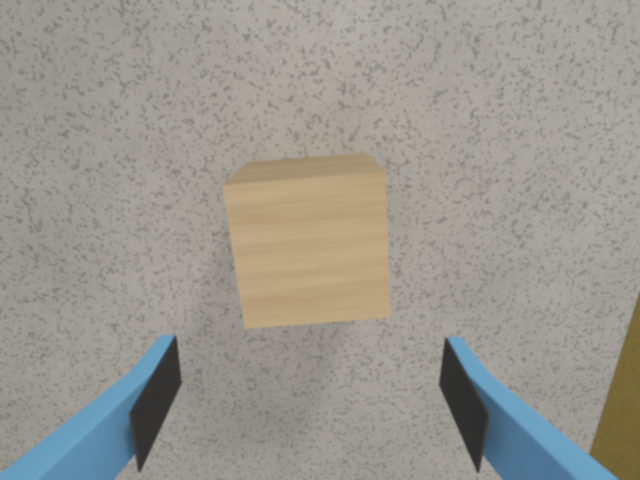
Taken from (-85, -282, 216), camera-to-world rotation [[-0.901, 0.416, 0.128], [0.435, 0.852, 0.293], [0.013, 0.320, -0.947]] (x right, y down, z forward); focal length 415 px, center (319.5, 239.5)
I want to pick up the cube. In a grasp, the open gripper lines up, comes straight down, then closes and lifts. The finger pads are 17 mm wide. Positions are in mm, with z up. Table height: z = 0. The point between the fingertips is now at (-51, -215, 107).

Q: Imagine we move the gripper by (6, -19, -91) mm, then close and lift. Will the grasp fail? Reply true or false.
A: true

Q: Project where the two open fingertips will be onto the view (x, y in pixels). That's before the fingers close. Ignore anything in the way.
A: (204, 226) and (364, 228)

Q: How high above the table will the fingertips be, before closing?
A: 16 mm

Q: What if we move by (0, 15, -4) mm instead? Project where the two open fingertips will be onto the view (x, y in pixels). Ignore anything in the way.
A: (208, 389) and (454, 391)

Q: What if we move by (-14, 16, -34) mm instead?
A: (259, 325) and (463, 327)

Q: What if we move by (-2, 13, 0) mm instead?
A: (207, 387) and (462, 389)

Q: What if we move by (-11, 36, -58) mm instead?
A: (280, 336) and (453, 338)
